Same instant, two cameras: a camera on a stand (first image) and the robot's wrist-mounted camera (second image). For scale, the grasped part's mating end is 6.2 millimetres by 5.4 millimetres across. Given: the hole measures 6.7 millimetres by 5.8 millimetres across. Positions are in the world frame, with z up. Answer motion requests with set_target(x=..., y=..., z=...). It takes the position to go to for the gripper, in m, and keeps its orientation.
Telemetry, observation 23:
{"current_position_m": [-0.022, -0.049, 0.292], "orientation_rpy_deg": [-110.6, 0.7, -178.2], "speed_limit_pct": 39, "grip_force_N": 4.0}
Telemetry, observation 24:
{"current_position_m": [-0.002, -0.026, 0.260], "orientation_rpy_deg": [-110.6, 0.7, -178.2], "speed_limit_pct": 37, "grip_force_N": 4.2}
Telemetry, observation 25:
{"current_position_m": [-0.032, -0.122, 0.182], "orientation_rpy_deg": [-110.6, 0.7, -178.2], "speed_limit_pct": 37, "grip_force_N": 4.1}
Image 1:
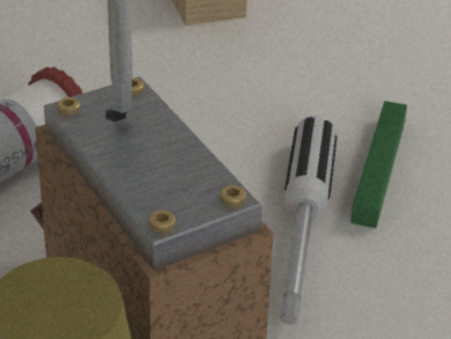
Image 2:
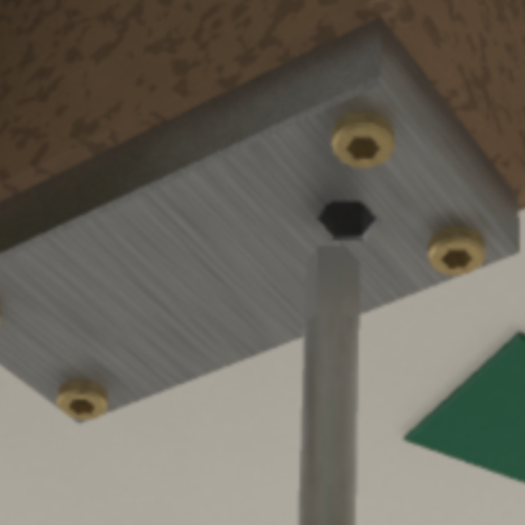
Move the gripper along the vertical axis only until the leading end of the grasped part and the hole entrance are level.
set_target(x=-0.032, y=-0.122, z=0.179)
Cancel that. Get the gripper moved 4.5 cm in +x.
set_target(x=0.013, y=-0.122, z=0.182)
